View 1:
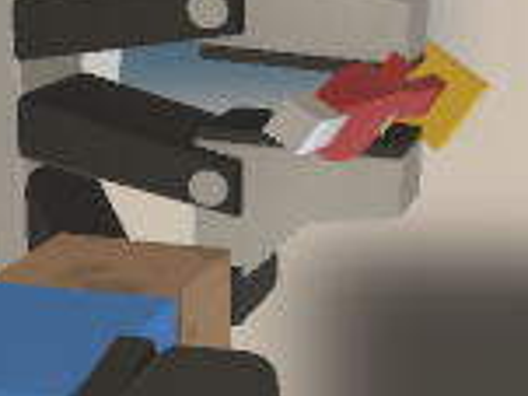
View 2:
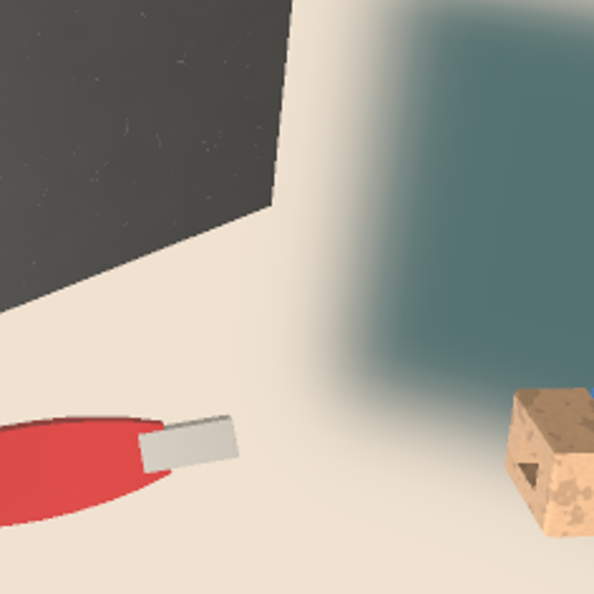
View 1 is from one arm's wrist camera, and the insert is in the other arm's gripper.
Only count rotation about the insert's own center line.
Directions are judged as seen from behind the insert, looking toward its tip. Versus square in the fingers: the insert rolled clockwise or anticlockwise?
anticlockwise
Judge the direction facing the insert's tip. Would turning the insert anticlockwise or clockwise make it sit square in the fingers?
anticlockwise
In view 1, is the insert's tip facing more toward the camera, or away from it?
toward
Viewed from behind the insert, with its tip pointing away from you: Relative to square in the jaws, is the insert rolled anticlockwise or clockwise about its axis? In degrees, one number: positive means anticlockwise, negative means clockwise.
31
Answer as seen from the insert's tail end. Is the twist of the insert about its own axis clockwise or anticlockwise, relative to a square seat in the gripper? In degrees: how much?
anticlockwise, 31°
